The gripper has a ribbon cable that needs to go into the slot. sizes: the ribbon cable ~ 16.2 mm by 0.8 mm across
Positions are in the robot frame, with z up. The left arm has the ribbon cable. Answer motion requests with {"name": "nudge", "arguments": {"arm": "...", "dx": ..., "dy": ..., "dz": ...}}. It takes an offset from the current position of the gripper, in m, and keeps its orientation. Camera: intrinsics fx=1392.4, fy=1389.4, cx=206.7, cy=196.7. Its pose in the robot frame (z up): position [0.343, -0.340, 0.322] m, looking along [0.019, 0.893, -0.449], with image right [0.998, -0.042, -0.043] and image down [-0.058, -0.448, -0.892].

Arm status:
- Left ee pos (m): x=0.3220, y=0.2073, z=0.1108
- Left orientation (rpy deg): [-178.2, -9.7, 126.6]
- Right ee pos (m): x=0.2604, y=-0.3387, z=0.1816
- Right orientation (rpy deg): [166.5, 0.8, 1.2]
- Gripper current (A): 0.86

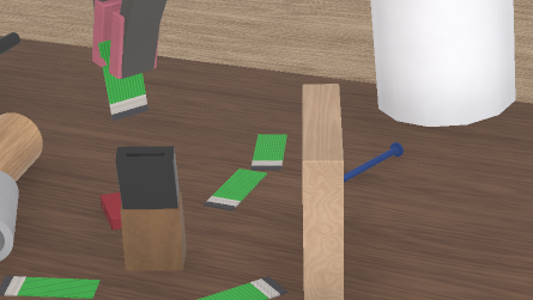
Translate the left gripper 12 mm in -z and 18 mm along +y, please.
{"name": "nudge", "arguments": {"arm": "left", "dx": 0.0000, "dy": 0.0180, "dz": -0.0120}}

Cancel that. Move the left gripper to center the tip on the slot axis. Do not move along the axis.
{"name": "nudge", "arguments": {"arm": "left", "dx": 0.0044, "dy": -0.0029, "dz": -0.0008}}
